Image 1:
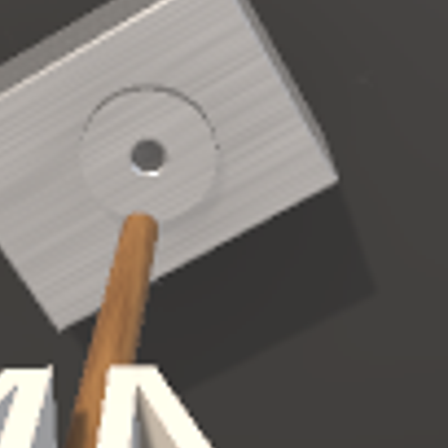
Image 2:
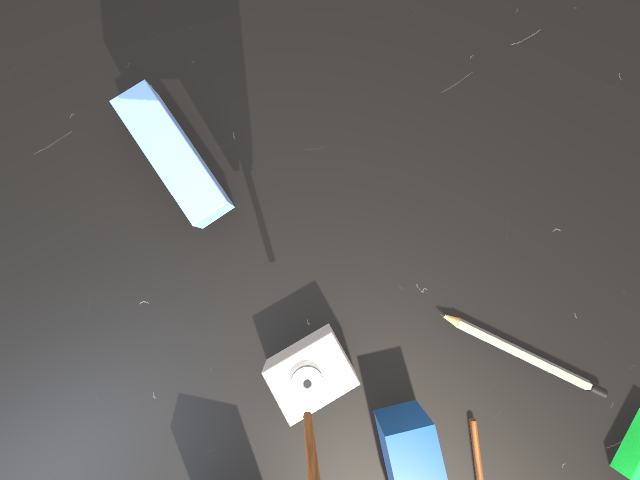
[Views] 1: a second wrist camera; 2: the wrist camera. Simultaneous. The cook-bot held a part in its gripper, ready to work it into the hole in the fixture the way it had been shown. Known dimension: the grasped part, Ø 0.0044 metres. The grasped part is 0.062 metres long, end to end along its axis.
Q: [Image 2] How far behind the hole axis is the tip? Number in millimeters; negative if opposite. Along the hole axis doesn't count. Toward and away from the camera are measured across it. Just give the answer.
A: +1.7
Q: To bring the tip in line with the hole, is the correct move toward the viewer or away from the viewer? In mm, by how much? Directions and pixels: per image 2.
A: Toward, 1.7 mm
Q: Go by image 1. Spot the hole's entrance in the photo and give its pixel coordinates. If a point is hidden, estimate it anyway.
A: x=148, y=157
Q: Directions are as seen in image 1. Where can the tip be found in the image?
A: x=140, y=229
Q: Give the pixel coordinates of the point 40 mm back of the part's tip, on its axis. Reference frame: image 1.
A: x=104, y=391
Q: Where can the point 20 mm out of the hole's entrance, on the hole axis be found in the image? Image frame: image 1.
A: x=144, y=206
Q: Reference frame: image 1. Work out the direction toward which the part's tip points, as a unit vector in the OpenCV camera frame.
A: [0.02, -0.41, 0.91]
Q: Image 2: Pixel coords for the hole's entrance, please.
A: x=307, y=384
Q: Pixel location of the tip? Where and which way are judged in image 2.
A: x=307, y=416
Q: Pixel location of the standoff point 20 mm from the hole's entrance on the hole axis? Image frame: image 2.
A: x=307, y=400
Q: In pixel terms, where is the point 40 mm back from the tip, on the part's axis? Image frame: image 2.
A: x=313, y=476
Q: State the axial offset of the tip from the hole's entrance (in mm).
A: 32.6 mm
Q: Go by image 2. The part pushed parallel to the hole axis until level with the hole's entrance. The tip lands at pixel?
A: x=307, y=387
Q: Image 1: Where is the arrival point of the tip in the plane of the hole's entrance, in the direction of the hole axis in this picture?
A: x=147, y=145
